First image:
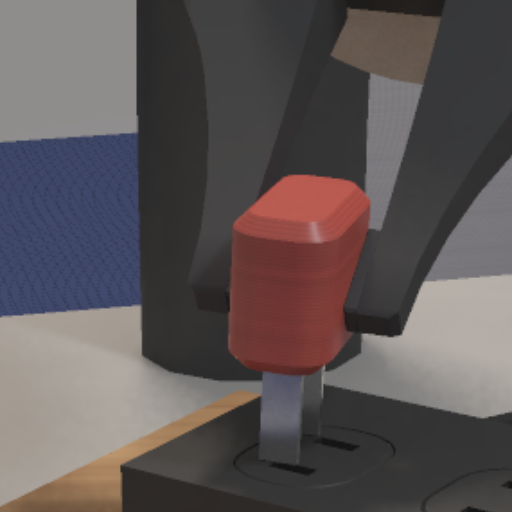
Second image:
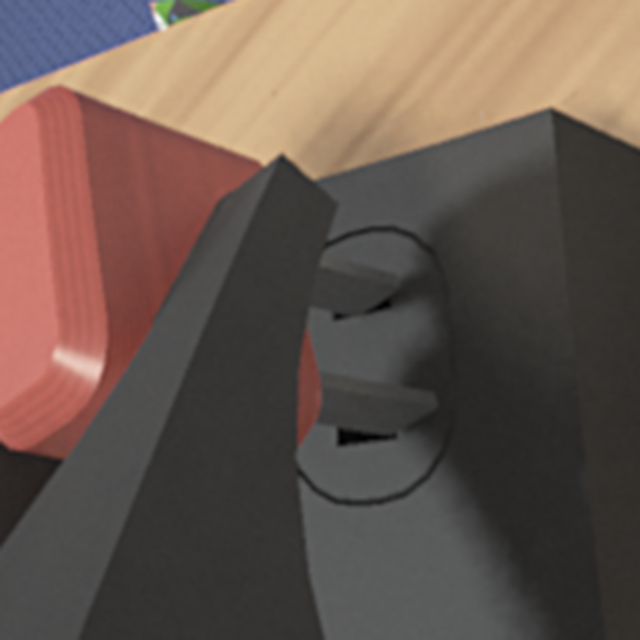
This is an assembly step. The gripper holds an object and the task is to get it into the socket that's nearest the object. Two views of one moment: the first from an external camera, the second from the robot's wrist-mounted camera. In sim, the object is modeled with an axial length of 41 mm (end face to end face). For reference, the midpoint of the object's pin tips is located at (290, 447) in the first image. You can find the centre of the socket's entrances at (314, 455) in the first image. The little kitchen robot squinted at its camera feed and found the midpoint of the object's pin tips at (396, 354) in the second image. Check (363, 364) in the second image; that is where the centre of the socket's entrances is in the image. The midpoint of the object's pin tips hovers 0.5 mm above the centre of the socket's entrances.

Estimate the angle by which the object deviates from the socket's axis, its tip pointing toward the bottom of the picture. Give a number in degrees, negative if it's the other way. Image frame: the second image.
-1
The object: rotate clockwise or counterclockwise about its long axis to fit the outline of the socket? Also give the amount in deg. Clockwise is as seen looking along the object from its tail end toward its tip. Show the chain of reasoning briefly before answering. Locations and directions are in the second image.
Across its tip, its midline runs from (377, 290) to (417, 421)
Matched to the socket, that would run from (393, 282) to (400, 428)
So it's rolled about 18° counterclockwise
=> Clockwise, 18°
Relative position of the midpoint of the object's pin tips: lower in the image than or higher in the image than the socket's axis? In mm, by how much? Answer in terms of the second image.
Higher, 1.7 mm
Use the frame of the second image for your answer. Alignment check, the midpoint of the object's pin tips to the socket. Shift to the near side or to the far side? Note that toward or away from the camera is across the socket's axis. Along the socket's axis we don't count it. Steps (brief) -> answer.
The second image: tip at (396, 354), socket at (363, 364)
The first image: tip at (290, 447), socket at (314, 455)
Let g be the gap along the axis, d the offset away from the second image's camera, and s the offset downward in the second image
s ≈ -1.7 mm
In the second image it looks -2.8 mm out along the axis: 0.69 g + 0.72 d + 0.01 s = -2.8
In the first image it looks 1.3 mm out along the axis: 0.93 g - 0.28 d + 0.22 s = 1.3
Solving: g = 0.5 mm, d = -4.3 mm
=> Far side
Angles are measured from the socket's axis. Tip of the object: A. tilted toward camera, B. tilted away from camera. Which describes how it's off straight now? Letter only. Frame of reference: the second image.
A
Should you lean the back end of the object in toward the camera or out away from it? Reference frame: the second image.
toward
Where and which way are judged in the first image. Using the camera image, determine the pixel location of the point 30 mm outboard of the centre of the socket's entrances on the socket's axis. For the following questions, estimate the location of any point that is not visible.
(316, 273)
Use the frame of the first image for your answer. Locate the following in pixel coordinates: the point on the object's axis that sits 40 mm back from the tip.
(303, 205)
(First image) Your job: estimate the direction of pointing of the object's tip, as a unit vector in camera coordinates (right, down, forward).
[-0.02, 0.87, 0.50]
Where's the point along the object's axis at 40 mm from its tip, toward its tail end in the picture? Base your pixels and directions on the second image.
(18, 256)
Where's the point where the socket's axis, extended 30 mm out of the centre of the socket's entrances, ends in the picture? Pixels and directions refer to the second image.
(109, 299)
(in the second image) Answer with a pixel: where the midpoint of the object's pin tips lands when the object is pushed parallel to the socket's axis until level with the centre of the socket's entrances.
(400, 355)
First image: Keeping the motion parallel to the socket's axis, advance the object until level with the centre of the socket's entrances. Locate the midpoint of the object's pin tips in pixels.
(289, 450)
